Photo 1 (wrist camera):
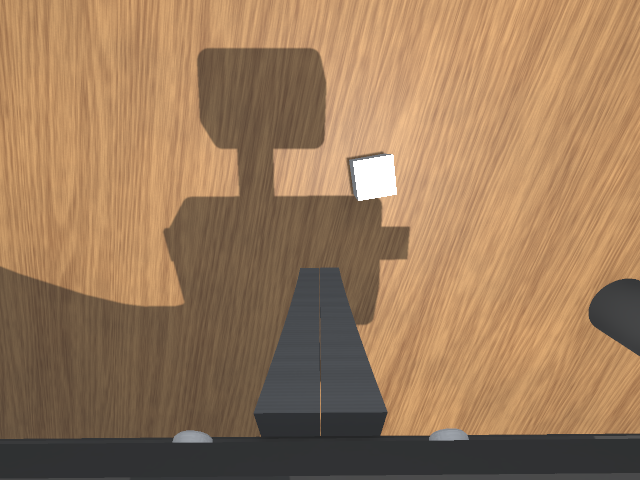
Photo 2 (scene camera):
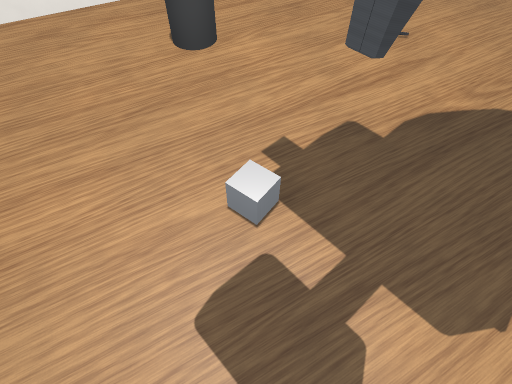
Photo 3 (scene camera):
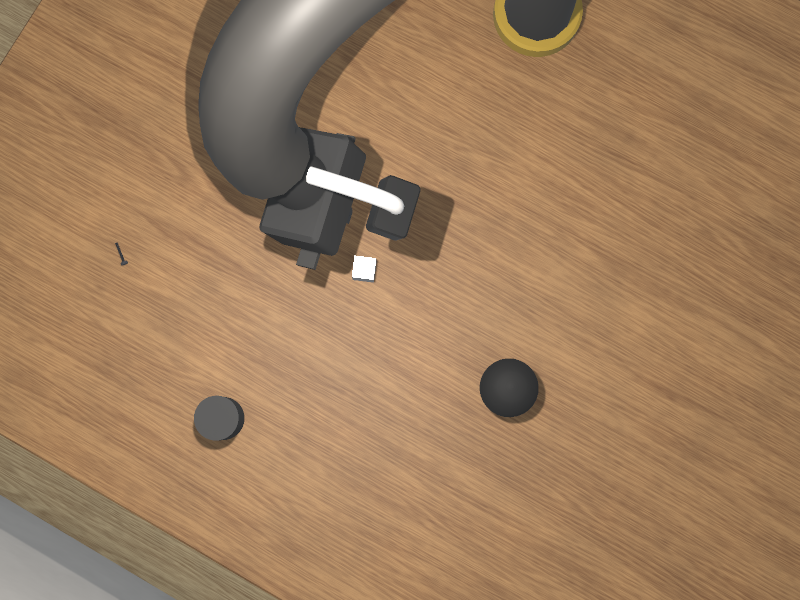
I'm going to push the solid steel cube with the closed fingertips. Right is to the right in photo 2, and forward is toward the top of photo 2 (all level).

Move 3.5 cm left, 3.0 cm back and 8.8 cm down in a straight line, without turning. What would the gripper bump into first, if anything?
Nothing
